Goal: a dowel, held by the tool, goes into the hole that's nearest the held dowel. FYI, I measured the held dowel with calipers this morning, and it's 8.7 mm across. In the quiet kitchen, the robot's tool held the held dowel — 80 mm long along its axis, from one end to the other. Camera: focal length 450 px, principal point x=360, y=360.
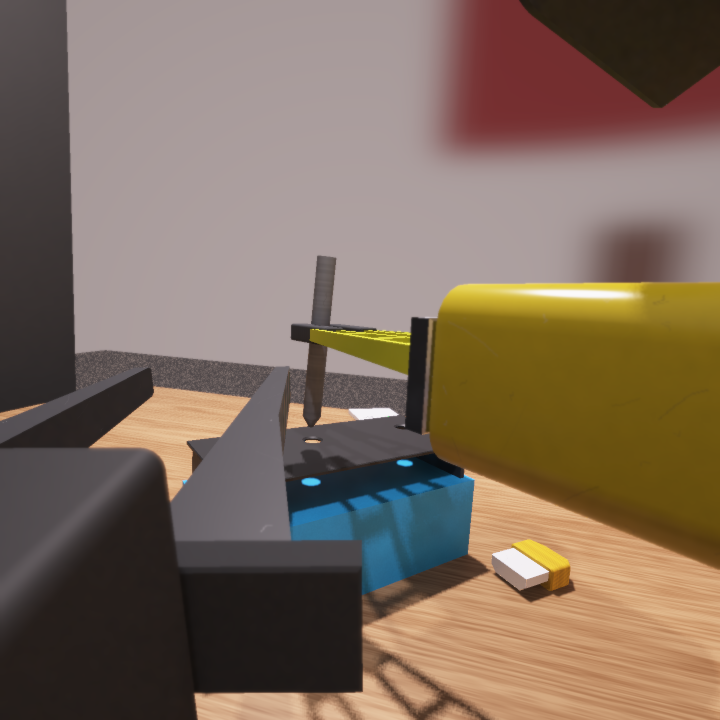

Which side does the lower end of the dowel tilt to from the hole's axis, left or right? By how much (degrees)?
Left, 3 deg
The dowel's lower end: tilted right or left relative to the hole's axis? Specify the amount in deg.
Left, 3 deg
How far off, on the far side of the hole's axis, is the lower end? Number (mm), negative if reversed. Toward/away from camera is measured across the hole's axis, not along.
-15
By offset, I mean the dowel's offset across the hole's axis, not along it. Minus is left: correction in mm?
1 mm
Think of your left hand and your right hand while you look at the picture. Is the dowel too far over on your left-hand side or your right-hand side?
It's too far over on the left-hand side.
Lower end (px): x=310, y=426
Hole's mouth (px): x=312, y=439
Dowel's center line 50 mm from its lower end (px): x=320, y=322
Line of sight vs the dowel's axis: 72 deg
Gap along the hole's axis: 11 mm
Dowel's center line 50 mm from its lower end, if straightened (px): x=315, y=322
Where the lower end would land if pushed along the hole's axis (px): x=309, y=449
